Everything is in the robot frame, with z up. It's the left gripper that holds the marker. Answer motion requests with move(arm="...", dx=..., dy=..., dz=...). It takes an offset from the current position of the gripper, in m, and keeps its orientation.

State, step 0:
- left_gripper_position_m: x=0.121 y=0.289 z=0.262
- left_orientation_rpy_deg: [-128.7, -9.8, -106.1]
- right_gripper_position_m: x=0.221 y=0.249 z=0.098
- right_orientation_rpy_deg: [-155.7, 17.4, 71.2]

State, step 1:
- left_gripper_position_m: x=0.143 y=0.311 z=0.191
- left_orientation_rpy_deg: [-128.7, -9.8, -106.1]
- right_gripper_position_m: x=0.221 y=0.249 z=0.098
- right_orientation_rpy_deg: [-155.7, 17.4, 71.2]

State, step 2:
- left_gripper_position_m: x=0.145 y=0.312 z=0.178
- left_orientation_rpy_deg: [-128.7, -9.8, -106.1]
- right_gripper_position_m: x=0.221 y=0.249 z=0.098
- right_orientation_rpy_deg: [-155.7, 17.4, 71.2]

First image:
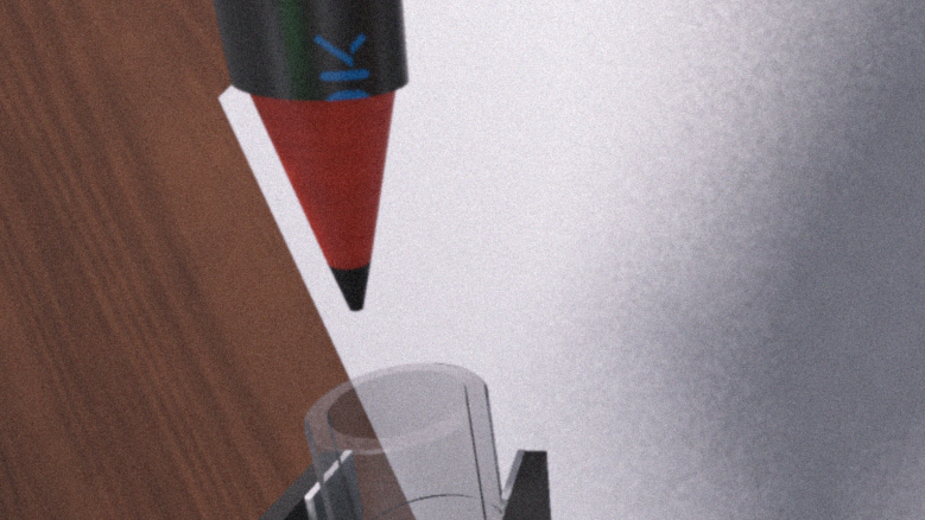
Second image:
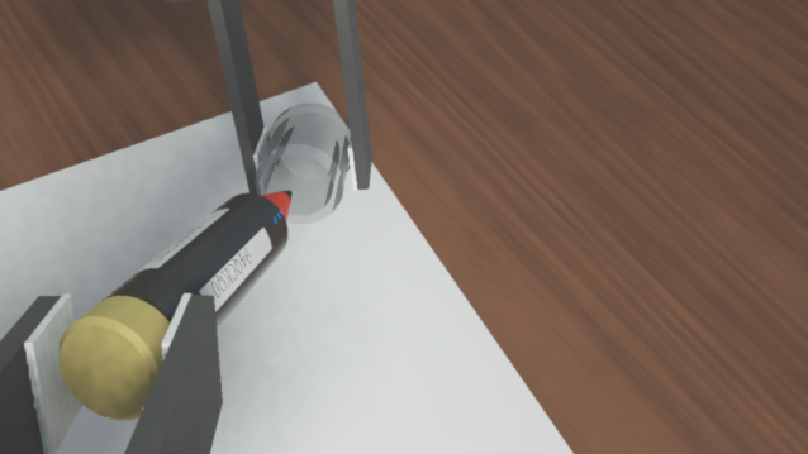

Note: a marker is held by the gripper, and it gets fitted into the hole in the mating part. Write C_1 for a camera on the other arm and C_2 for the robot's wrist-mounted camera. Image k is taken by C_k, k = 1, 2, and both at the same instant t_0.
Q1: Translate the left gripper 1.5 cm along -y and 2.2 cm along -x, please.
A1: move(arm="left", dx=-0.022, dy=-0.015, dz=0.000)
